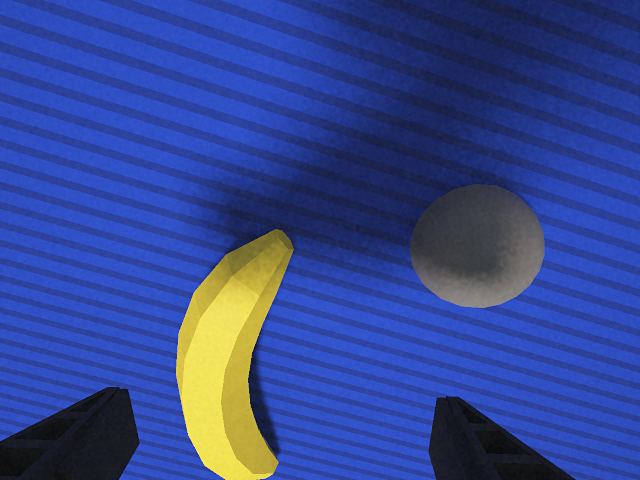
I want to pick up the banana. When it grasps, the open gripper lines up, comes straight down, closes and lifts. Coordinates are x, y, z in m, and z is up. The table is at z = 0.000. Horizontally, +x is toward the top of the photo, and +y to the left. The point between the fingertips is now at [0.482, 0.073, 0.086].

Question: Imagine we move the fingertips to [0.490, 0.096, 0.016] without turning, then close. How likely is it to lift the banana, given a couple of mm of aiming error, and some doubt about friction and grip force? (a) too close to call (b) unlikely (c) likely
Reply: b

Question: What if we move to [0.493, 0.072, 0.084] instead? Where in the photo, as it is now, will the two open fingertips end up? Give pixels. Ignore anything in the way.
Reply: [134, 375] and [436, 384]

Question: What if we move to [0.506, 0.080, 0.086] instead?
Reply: [83, 331] and [410, 339]

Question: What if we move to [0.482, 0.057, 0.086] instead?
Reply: [196, 417] and [495, 425]

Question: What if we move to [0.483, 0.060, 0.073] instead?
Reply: [204, 378] and [465, 385]

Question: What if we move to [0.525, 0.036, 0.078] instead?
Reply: [283, 241] and [611, 247]

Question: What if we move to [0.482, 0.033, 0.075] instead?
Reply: [299, 385] and [567, 392]
